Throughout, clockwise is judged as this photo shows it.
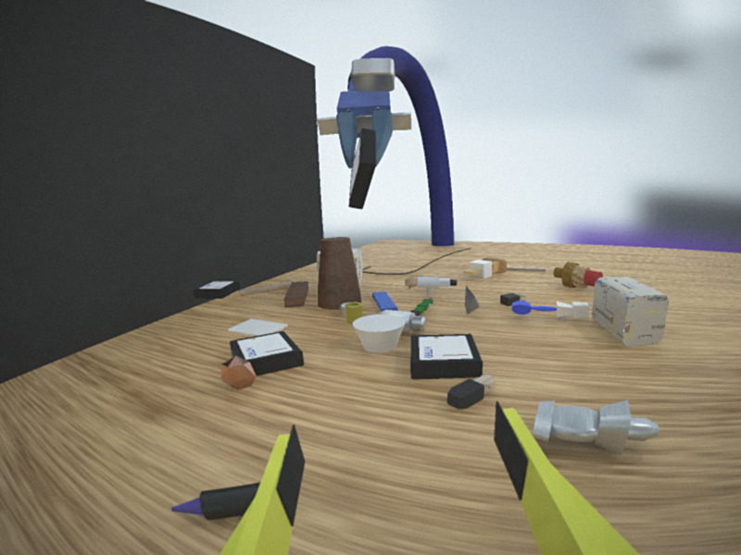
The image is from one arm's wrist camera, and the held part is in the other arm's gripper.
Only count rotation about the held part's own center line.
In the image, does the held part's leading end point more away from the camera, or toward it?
Toward

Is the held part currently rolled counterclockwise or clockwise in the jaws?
Clockwise
